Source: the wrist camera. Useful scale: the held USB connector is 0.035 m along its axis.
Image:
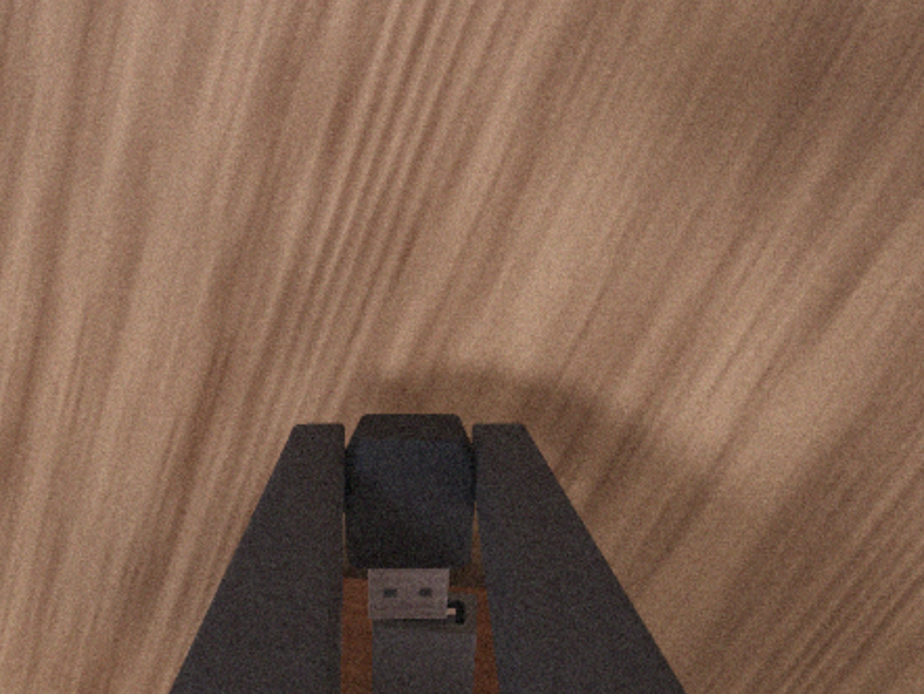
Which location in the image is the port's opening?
[425, 610]

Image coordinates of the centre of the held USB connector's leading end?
[406, 608]

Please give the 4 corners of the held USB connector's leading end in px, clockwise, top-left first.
[367, 597], [444, 597], [446, 619], [367, 619]

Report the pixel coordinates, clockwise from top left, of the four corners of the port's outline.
[387, 595], [465, 601], [464, 624], [384, 618]

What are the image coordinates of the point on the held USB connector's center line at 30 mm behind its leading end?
[410, 455]

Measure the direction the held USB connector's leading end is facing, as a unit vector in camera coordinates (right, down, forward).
[0.00, 0.86, 0.51]

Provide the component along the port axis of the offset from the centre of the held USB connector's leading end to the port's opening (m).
0.0028 m

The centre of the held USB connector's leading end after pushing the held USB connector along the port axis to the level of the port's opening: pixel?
[406, 621]

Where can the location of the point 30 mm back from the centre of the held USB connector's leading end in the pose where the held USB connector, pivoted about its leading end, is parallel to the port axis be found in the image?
[410, 452]

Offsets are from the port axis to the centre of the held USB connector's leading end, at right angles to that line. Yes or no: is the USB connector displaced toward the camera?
Yes

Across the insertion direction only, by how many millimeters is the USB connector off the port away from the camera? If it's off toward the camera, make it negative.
-2.6 mm

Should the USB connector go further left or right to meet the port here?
right

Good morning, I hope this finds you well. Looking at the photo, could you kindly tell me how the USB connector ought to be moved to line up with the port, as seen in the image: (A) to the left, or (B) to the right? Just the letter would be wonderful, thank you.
B

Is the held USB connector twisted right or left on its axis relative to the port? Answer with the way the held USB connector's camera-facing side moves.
right

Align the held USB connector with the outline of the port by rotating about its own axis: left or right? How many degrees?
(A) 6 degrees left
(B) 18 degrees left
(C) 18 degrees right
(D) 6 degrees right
A

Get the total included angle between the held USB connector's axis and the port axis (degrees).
1 degree
